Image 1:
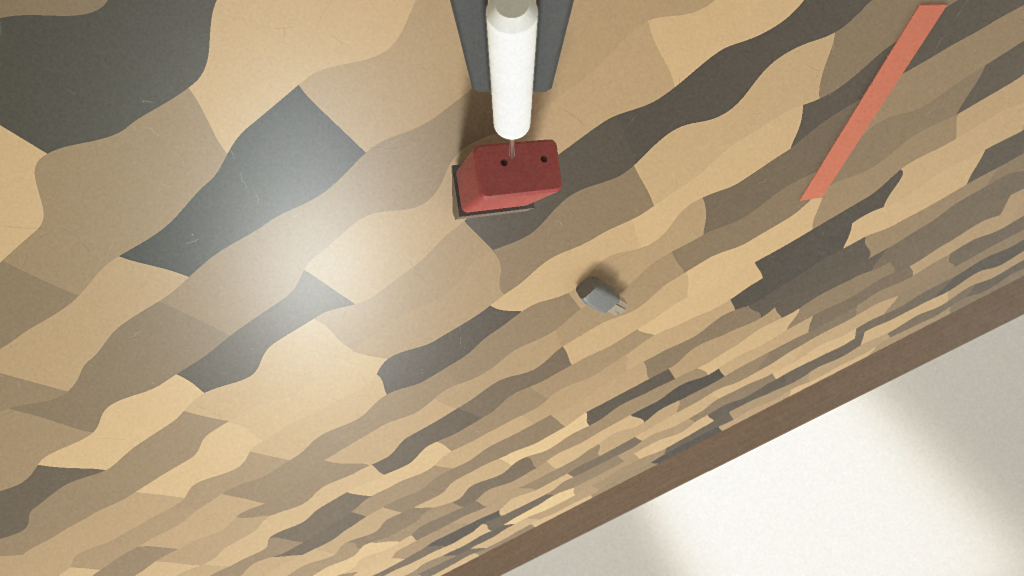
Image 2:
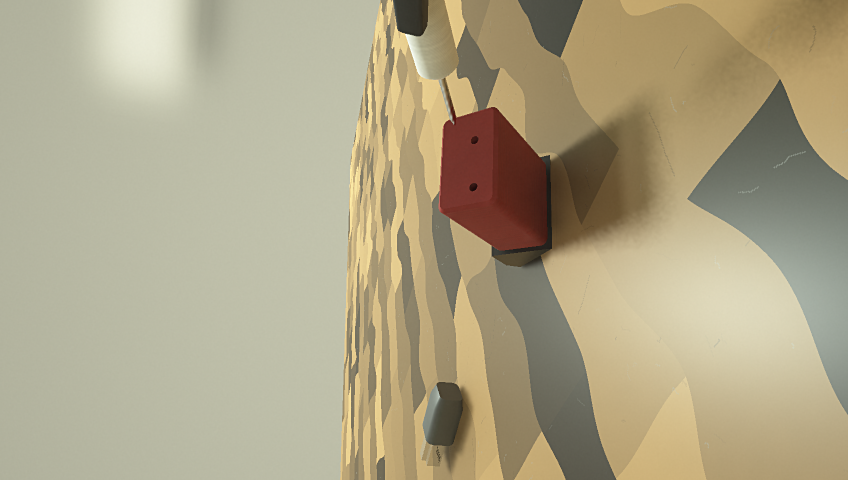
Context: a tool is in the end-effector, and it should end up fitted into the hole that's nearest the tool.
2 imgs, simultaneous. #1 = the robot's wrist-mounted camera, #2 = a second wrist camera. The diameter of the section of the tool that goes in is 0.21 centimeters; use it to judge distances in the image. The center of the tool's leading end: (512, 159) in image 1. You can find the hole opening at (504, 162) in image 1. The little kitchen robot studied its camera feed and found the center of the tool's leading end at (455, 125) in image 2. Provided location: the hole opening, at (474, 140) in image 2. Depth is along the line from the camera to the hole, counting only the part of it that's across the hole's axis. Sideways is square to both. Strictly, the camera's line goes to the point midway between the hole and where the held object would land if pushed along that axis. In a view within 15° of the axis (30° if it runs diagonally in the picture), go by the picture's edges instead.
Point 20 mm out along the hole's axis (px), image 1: (519, 149)
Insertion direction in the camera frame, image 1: [-0.27, -0.04, 0.96]
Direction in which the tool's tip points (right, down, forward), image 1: [0.00, 0.22, 0.98]
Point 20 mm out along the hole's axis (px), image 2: (440, 107)
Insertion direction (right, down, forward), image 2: [0.55, 0.30, 0.78]
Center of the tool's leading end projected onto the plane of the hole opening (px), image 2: (471, 140)
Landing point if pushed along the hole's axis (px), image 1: (504, 165)

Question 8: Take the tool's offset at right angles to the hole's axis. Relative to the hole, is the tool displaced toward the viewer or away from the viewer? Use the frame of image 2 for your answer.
Away from the viewer

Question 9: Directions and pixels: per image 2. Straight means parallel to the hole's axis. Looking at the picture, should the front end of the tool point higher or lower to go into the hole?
higher

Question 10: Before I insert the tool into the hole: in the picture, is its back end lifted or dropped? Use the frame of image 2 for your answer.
Lifted

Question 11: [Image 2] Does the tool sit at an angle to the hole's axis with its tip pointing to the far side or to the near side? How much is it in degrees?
Far side, 1 degree

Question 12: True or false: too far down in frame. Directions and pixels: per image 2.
True
